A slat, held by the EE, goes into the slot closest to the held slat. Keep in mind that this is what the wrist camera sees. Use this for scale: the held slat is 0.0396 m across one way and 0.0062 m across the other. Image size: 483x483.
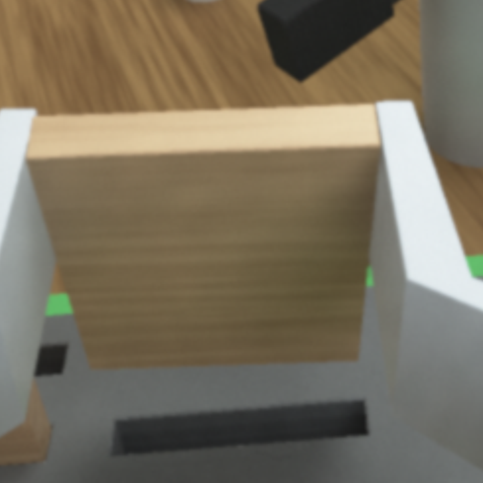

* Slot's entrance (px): (238, 426)
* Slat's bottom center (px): (224, 346)
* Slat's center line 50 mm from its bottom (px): (203, 136)
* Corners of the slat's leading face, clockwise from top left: (94, 332), (354, 323), (358, 361), (90, 370)
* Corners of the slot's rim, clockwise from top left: (114, 419), (364, 398), (368, 434), (109, 455)
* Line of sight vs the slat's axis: 27°
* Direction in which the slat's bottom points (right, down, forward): [0.03, 0.71, 0.71]
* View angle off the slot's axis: 38°
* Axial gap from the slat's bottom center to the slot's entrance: 15.6 mm
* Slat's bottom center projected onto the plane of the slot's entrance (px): (237, 415)
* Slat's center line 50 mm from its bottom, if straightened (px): (170, 68)
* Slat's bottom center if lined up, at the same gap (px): (224, 357)
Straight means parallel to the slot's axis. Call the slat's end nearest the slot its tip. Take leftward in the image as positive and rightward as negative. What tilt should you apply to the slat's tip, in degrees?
-3°
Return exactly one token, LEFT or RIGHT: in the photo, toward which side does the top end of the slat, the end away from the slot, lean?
RIGHT
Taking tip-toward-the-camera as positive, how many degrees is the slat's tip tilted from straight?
-15 degrees
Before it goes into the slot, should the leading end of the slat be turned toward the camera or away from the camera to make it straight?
toward
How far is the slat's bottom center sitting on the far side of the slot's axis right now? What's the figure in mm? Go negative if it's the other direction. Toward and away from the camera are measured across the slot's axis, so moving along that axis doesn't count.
2.0
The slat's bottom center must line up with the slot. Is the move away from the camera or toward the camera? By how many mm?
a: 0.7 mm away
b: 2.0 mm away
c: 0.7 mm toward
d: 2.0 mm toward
d
